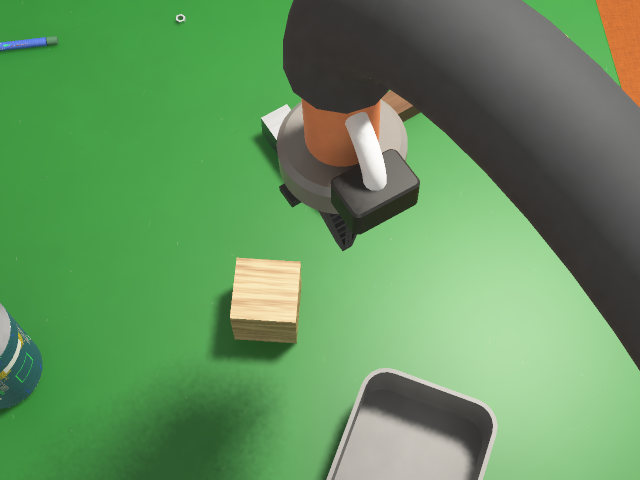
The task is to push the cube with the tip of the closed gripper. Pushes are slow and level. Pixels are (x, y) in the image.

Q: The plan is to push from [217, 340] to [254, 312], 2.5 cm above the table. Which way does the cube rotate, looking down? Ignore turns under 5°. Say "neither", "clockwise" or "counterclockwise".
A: neither
